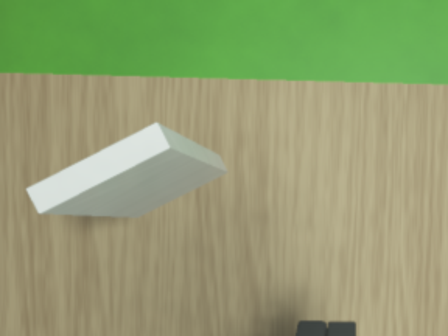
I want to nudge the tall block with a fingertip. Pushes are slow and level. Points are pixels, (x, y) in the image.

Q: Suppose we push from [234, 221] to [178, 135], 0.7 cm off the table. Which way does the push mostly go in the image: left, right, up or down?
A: up

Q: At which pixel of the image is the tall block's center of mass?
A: [145, 179]

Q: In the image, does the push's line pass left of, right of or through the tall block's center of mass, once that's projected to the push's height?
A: Right of it

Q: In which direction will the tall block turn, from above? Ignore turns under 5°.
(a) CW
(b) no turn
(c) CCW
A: c
